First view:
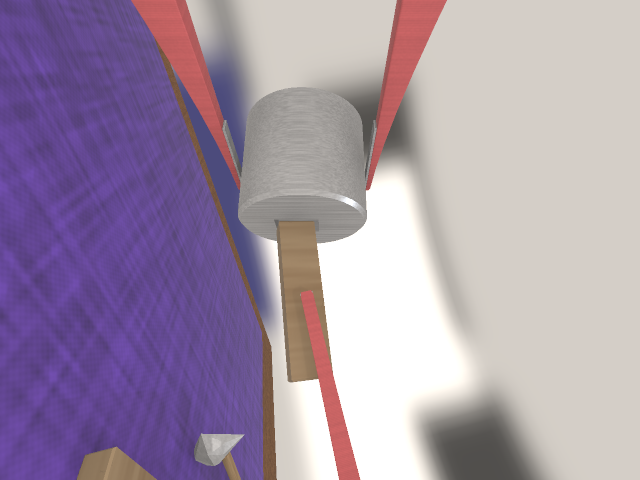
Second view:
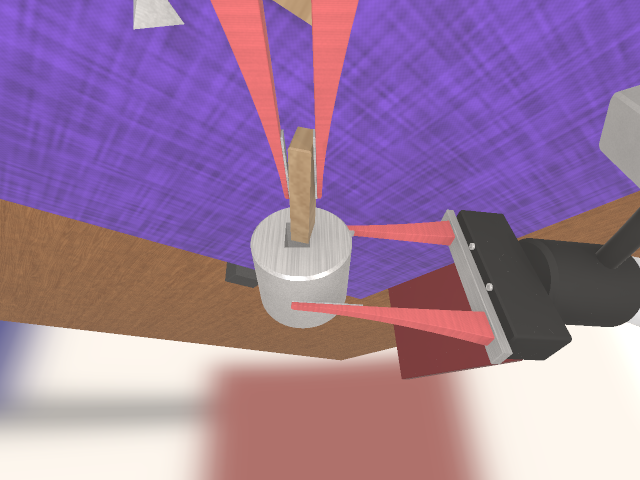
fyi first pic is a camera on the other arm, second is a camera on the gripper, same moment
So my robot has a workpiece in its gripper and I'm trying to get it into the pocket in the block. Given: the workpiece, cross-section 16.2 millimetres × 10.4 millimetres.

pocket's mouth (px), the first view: (297, 225)
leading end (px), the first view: (294, 225)
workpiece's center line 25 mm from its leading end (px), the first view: (299, 276)
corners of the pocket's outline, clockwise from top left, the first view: (273, 219), (318, 219), (318, 231), (277, 231)
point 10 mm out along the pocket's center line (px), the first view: (296, 245)
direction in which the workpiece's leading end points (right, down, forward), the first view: [-0.12, -0.91, 0.39]
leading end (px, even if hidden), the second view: (303, 232)
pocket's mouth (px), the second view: (297, 234)
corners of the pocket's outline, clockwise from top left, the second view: (286, 222), (310, 222), (309, 247), (284, 247)
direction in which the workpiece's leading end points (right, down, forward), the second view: [-0.05, 0.59, 0.81]
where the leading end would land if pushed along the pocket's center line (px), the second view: (303, 233)
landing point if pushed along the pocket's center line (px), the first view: (294, 222)
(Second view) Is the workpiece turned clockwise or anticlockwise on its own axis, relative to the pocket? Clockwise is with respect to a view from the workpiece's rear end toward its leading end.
clockwise
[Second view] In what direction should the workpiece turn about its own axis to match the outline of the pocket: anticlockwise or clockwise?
anticlockwise
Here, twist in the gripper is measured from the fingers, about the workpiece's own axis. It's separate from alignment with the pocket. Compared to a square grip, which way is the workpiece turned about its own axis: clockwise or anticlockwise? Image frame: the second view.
clockwise
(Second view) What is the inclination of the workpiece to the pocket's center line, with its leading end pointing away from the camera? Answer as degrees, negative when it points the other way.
7.0
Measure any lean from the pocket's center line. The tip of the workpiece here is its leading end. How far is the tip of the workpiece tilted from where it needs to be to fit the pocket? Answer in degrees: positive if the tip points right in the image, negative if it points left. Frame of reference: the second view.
-1.7°
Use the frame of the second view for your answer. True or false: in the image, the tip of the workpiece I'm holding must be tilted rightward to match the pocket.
True
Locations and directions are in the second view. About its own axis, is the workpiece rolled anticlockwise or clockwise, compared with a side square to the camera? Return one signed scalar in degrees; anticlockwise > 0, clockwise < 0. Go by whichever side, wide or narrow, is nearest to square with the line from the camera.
-14.1
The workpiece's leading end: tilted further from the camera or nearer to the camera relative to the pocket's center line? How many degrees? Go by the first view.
2.7° further
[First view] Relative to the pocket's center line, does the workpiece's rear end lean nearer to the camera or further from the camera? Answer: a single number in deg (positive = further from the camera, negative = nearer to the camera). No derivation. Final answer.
-2.7
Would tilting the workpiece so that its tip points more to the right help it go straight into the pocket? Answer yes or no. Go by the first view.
yes
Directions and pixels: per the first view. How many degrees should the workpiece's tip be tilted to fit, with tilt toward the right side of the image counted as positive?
6.7°
